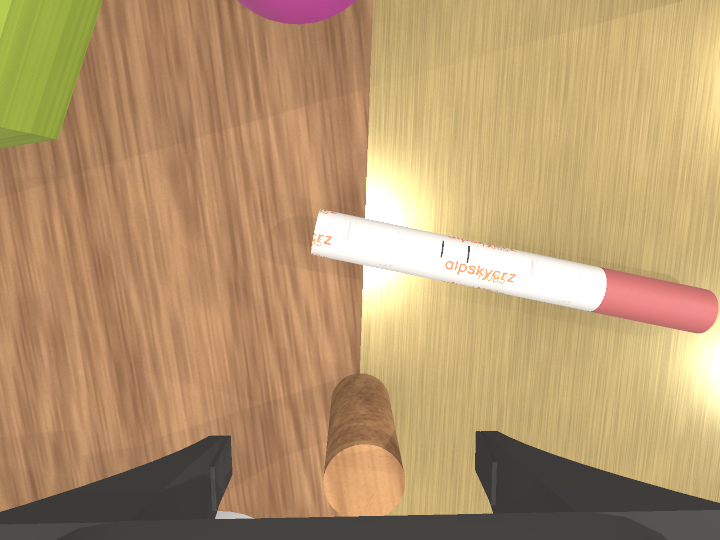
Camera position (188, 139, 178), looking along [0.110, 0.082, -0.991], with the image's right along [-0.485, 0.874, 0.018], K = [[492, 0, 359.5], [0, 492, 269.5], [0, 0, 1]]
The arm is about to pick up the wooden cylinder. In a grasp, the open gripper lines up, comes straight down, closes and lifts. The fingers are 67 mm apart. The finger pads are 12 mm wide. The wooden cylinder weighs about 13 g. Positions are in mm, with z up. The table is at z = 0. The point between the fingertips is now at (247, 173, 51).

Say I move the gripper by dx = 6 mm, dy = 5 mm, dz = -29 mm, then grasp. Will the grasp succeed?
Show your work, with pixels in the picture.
Open fingertips: (259, 432) and (458, 429)
Their height above the table: 22 mm
Way in: clear.
The fingers overlap it by 33 mm from their tips.
Width at the pads: 21 mm
Once gripped, the pads press on it head-on.
Weight: about 13 g
Center of mass: (361, 435), 1 mm horizontally from the middle of where it's gripped
The pads can hold that.
Answer: Yes

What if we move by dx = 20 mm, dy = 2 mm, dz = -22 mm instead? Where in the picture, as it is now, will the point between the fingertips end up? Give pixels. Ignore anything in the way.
(328, 472)

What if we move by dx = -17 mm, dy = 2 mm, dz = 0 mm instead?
(390, 405)
